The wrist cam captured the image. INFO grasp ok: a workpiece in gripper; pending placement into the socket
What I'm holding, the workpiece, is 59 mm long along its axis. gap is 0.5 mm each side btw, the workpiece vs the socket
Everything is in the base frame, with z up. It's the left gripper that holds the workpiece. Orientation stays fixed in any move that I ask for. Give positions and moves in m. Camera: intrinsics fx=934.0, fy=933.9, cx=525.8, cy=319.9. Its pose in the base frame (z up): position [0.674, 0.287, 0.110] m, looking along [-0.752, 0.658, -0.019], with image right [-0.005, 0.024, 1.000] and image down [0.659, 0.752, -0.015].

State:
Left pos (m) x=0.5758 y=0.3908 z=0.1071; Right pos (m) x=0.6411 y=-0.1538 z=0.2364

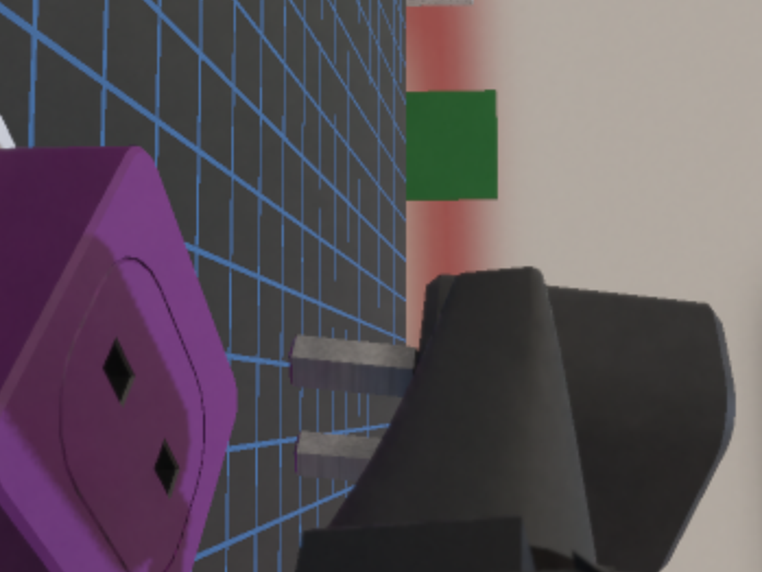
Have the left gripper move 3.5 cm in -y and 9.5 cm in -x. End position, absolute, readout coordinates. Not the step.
x=0.4808 y=0.3558 z=0.1071
